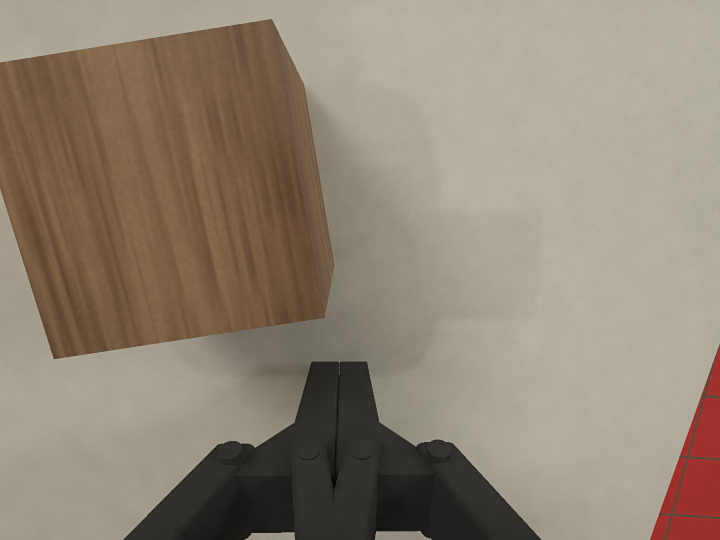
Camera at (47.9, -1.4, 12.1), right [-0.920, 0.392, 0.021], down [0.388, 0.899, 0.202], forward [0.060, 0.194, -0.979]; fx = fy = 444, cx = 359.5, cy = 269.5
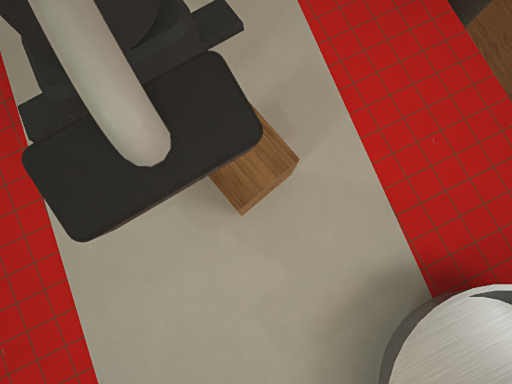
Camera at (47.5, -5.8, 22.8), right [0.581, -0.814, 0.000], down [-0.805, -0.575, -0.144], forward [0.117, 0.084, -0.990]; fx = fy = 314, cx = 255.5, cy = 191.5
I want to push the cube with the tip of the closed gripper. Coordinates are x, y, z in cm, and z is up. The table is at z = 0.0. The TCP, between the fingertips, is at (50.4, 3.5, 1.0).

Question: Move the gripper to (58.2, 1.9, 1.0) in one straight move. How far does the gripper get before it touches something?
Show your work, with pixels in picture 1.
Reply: Path of the gripper's tip: (339, 386) to (52, 442)
Height above the table: 1.0 cm to 1.0 cm
Nothing is in the way.
Answer: All the way

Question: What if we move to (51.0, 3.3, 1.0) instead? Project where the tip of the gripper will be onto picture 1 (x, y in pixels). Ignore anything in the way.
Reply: (313, 388)

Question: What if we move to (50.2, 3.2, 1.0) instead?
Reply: (340, 372)

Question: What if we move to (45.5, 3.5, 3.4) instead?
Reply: (549, 353)
